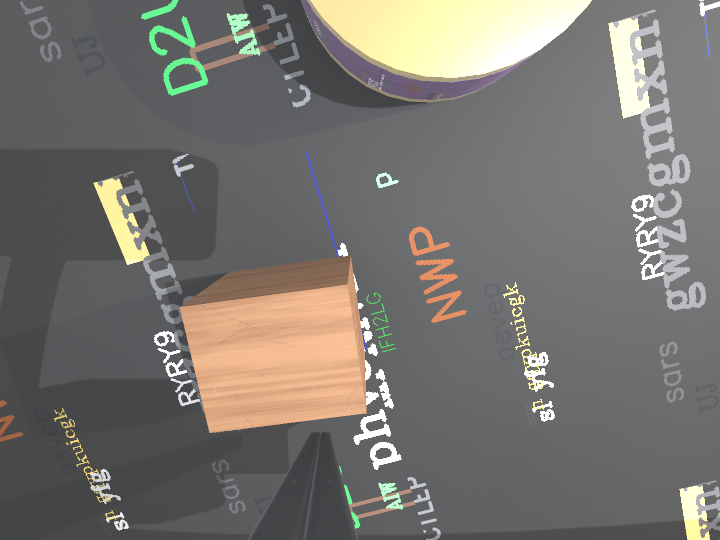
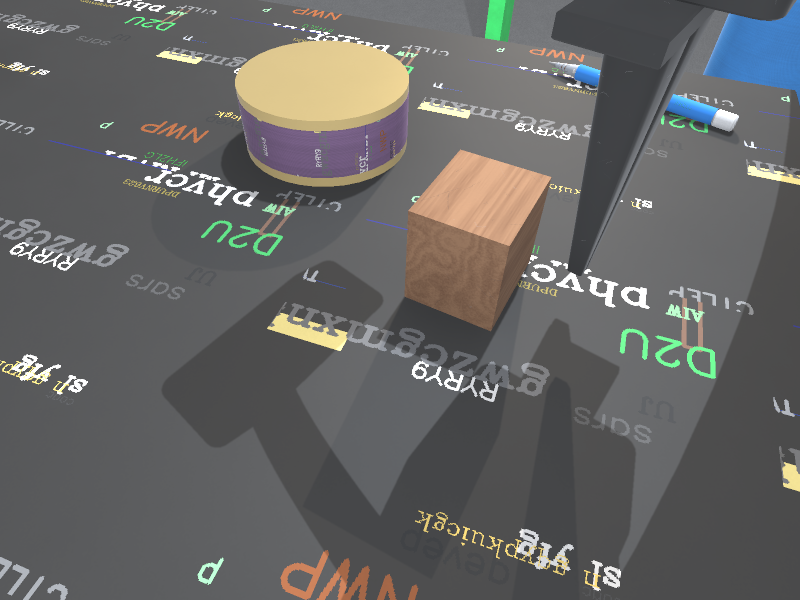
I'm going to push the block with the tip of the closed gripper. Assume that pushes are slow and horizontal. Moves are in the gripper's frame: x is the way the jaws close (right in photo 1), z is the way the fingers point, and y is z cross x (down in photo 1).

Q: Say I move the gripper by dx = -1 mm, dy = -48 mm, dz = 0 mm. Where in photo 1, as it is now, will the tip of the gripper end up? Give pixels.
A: [315, 304]

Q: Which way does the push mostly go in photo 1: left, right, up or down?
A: up

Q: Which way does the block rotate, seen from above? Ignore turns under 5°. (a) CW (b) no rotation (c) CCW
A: c
